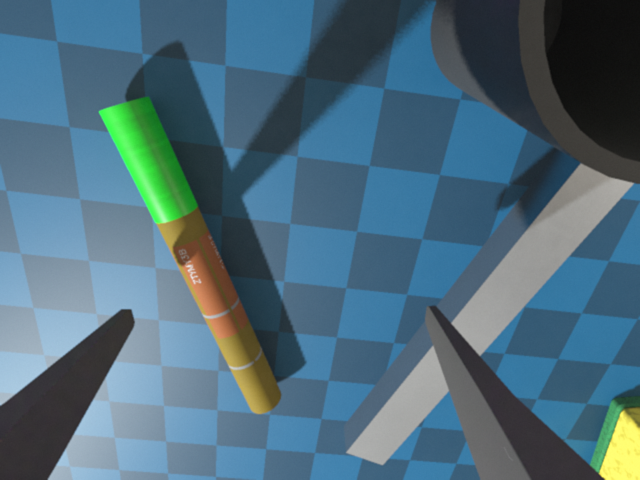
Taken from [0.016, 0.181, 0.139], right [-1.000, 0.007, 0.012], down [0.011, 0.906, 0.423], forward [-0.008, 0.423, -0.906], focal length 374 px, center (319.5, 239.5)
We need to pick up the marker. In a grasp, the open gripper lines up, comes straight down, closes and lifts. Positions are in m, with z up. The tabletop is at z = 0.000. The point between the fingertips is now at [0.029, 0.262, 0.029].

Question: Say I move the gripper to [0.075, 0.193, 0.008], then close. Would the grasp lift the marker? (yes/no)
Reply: yes

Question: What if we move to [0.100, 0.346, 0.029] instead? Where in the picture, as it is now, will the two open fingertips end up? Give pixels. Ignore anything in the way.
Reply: [17, 470] and [250, 467]

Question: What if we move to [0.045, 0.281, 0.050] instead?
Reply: [71, 401] and [390, 397]
